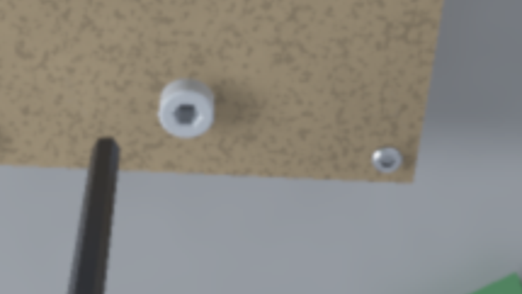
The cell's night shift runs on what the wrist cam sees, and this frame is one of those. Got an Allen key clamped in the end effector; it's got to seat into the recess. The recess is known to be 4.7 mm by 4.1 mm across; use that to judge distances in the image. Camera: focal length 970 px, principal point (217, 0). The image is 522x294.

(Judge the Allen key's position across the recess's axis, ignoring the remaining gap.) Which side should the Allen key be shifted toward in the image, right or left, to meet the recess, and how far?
Right, 12 mm
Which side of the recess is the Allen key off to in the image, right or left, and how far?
Left, 12 mm
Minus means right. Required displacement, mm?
-12 mm
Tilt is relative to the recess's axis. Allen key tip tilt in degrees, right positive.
-2
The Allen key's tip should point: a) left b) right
b
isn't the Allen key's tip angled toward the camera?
no
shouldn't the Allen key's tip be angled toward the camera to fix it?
yes
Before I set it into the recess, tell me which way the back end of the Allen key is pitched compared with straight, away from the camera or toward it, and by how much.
Toward the camera by 5°
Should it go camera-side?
No.
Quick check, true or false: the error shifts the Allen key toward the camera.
True
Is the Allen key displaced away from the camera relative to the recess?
No
